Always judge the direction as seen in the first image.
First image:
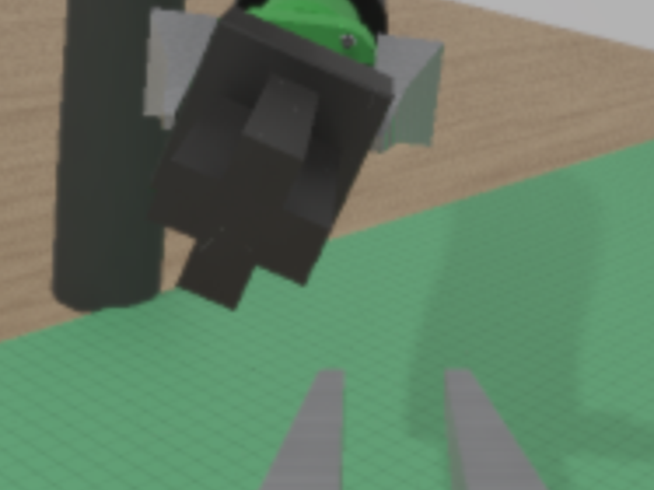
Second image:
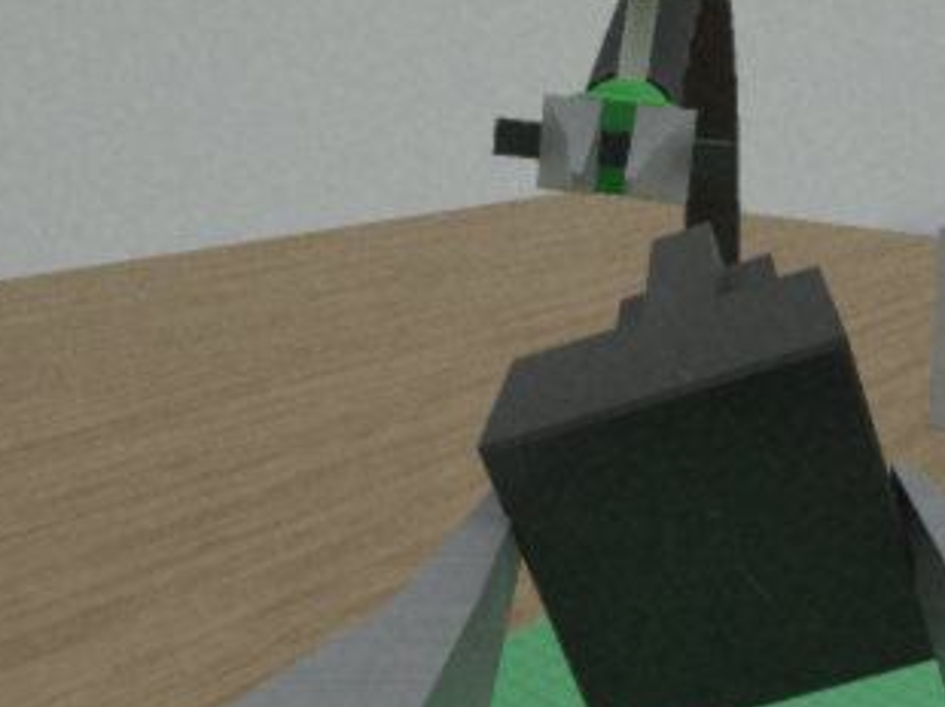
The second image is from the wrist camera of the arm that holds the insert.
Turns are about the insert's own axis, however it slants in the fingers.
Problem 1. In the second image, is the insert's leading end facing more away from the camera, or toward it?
Away
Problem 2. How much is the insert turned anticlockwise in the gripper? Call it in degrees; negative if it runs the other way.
-18
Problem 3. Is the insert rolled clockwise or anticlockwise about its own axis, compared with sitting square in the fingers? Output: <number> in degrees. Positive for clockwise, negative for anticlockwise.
18
